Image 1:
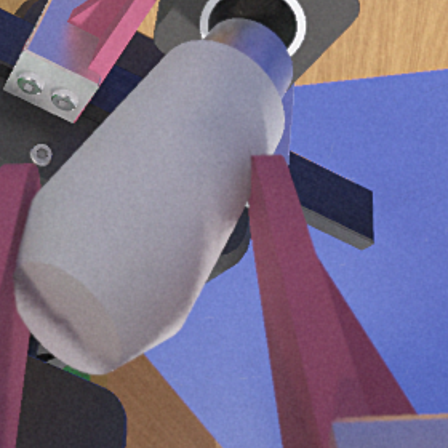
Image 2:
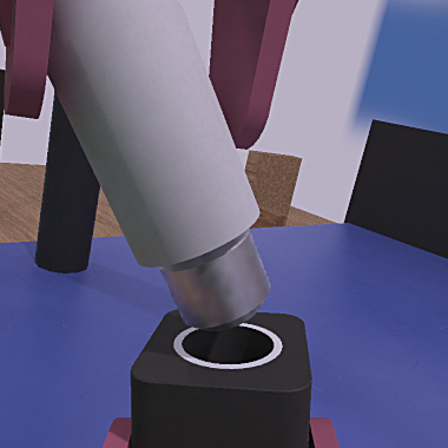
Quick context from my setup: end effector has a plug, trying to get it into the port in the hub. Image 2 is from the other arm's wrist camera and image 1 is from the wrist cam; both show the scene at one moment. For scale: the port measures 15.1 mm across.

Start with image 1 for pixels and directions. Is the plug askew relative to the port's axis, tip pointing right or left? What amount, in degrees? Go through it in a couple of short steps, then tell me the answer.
Tip at [252, 53]
50 mm back along its center line: [69, 309]
If it were straight, that would be at [272, 397]
The difference has a component of 200.2 px left
At about 10.52 px/mm, that's 200.2 / 10.52 = 19.0 mm
Its back end leans asin(19.0 / 50) = 22° that way, so its tip points right
So: right, 22 degrees
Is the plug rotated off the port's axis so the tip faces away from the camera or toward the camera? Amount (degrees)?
away, 7 degrees
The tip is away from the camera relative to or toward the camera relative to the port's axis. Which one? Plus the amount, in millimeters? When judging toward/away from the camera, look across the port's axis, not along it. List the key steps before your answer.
Image 1: tip at [252, 53], port at [252, 26]
Image 2: tip at [231, 311], port at [228, 343]
Let g be the gap along the axis, d the offset away from image 1's camera, and s the offset to the right in image 1
s ≈ -0.3 mm
In image 1 it looks 4.3 mm out along the axis: 0.58 g + 0.82 d = 4.3
In image 2 it looks 4.8 mm out along the axis: 0.91 g - 0.35 d + 0.23 s = 4.8
Solving: g = 5.8 mm, d = 1.1 mm
So: away, 1.1 mm
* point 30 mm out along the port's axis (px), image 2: [232, 157]
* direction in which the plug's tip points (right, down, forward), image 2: [0.36, 0.89, 0.29]
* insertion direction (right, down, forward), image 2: [-0.02, 0.98, 0.18]
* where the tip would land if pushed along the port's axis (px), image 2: [230, 345]
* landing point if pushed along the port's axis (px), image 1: [251, 32]
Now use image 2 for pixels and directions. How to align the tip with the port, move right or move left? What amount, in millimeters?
left, 0.4 mm
